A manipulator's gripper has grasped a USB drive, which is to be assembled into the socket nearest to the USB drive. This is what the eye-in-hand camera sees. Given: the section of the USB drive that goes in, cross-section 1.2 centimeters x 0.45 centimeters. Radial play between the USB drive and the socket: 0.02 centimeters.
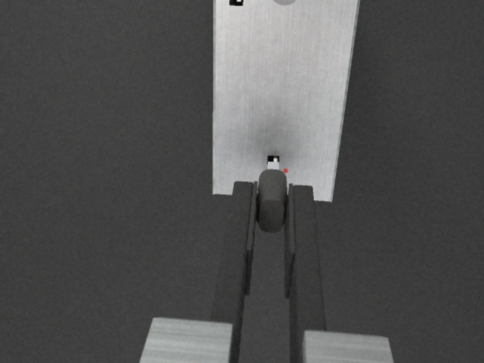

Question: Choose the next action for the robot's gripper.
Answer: It's lined up and straight, so push it straight in.
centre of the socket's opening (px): (272,169)
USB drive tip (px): (272,175)
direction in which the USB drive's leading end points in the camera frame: [0.08, -0.40, 0.91]
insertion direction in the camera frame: [0.08, -0.40, 0.91]
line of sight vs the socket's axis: 22.1°
